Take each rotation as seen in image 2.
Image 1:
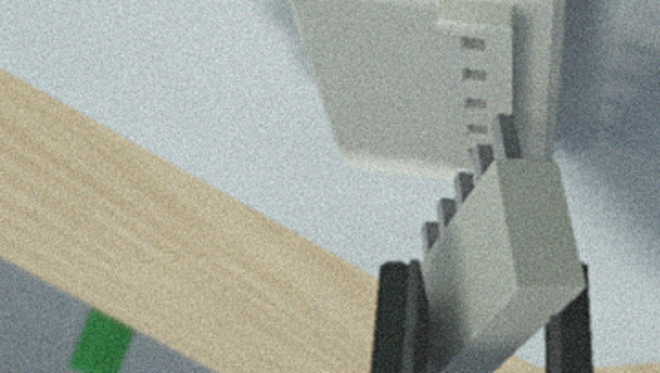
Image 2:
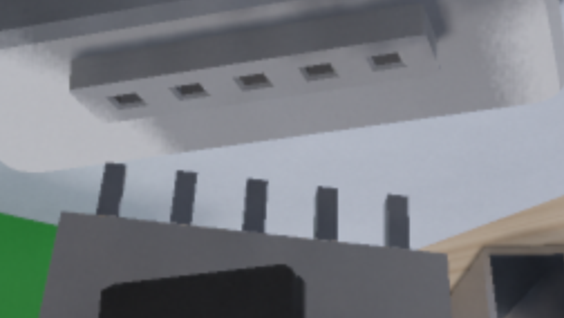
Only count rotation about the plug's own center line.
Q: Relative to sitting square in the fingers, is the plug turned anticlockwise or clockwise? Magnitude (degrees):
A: clockwise, 23 degrees
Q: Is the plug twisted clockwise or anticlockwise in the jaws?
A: clockwise
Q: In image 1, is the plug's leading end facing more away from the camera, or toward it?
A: away
